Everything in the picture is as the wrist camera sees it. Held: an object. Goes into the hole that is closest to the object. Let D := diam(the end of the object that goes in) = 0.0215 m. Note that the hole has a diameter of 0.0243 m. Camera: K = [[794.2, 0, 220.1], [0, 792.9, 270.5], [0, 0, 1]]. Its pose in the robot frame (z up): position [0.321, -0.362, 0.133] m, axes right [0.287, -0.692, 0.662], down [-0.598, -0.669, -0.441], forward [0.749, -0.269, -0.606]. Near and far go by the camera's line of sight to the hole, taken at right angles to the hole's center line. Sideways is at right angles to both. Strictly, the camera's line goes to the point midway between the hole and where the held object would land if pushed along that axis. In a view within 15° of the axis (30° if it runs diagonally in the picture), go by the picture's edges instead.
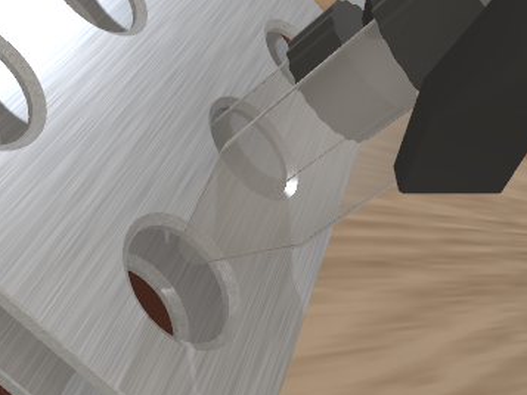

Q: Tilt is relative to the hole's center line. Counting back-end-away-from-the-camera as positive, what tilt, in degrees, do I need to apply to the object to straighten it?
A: -5 degrees
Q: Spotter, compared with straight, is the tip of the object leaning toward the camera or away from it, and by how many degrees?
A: Toward the camera, 5°
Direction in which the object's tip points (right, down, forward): [-0.69, 0.50, 0.53]
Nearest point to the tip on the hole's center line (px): [203, 267]
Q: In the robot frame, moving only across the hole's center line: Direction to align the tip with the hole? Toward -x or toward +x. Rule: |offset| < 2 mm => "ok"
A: ok
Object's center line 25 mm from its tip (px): [292, 173]
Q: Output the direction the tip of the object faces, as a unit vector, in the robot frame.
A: [-0.10, 0.00, -1.00]
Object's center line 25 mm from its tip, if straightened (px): [289, 180]
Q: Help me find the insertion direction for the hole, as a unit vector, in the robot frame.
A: [0.00, 0.00, -1.00]
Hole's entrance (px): [185, 279]
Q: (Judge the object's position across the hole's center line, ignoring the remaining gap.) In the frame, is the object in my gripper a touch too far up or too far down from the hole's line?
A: up
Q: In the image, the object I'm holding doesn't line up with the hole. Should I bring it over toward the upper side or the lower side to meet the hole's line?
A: lower
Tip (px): [189, 251]
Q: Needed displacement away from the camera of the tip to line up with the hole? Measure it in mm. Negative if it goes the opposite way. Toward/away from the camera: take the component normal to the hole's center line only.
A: 1
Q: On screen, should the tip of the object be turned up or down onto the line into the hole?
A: up
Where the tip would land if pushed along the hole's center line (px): [172, 264]
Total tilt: 6°
